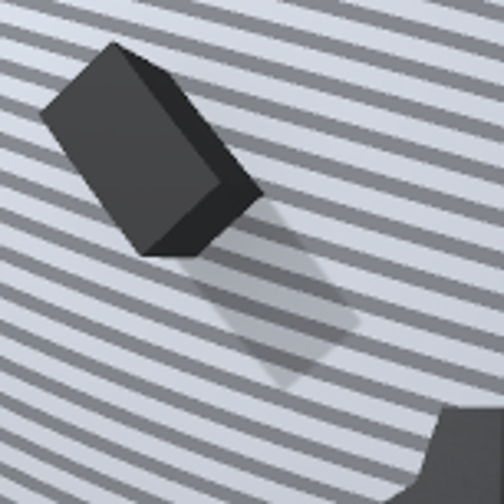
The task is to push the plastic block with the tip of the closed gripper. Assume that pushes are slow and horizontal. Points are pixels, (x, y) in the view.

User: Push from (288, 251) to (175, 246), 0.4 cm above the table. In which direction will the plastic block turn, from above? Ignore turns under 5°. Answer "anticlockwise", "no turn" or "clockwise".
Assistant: clockwise
